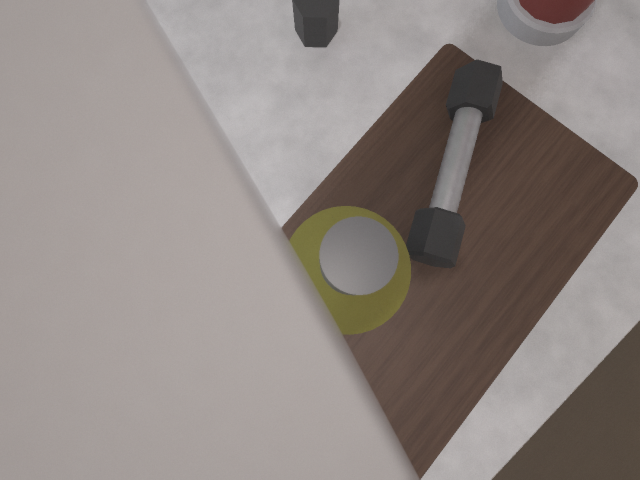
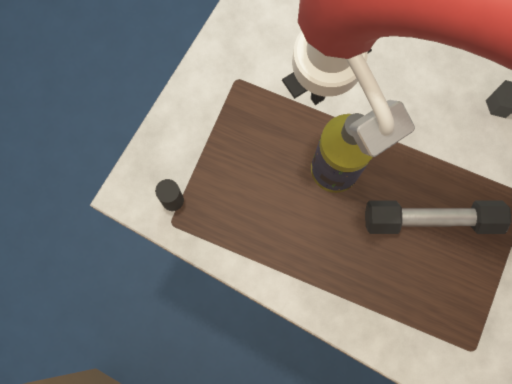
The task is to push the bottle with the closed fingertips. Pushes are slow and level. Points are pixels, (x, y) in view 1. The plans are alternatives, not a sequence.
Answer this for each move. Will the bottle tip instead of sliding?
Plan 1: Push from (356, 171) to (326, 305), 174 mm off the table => Yes
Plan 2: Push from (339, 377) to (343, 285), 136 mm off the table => Yes
